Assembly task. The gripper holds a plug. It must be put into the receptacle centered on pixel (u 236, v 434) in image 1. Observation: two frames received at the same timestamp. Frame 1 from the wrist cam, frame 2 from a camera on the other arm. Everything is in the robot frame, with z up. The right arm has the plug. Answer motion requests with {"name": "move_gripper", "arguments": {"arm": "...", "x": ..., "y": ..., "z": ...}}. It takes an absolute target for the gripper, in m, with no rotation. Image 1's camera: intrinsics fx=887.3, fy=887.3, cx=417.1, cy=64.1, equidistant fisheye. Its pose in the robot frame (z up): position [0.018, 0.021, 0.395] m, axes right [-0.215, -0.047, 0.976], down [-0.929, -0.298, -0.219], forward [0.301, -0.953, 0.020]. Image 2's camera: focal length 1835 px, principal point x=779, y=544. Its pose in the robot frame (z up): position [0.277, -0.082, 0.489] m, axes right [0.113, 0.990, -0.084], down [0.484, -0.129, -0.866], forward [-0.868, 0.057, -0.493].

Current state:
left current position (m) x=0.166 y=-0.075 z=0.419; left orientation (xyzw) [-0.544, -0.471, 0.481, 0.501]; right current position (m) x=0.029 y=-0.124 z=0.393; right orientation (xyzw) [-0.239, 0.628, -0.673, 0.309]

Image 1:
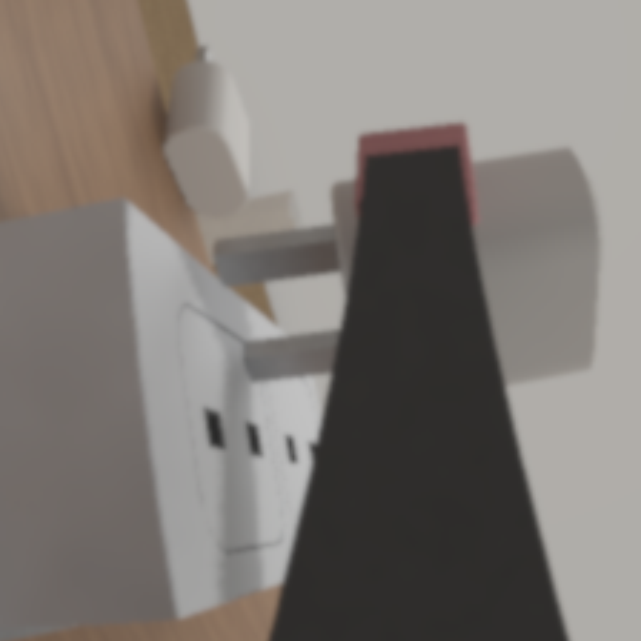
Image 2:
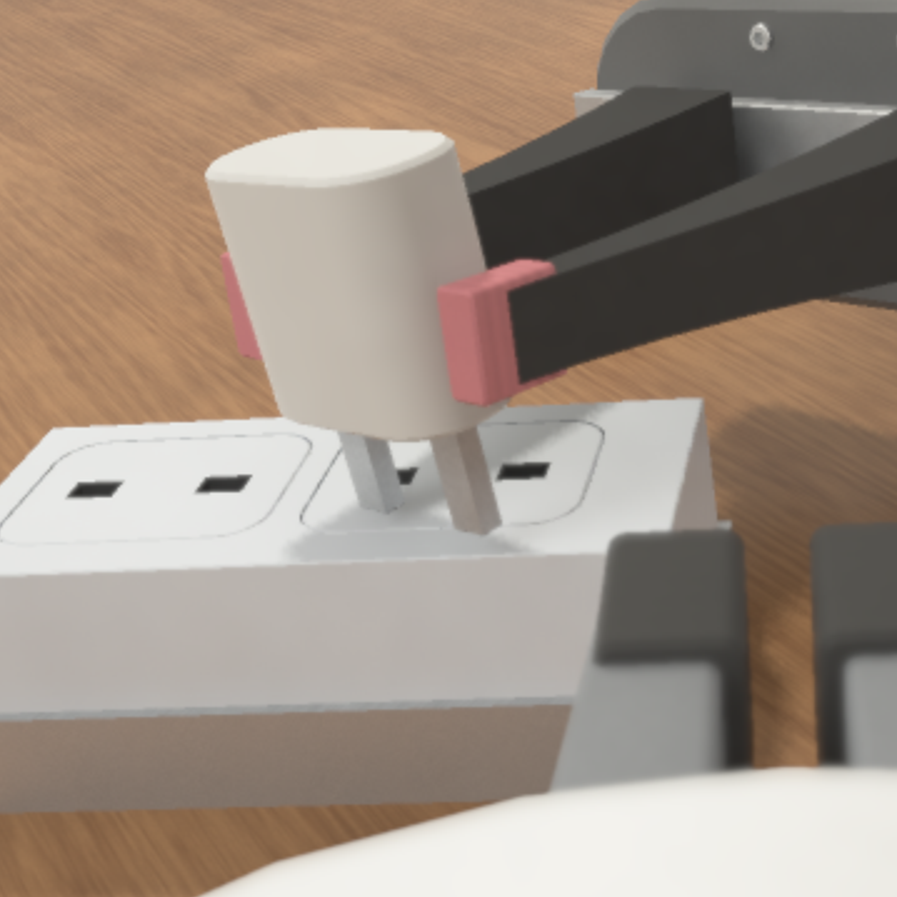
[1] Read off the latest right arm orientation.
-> [-0.239, 0.628, -0.673, 0.309]

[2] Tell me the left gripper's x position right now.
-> 0.166 m

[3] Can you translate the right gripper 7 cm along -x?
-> {"name": "move_gripper", "arguments": {"arm": "right", "x": -0.041, "y": -0.124, "z": 0.393}}
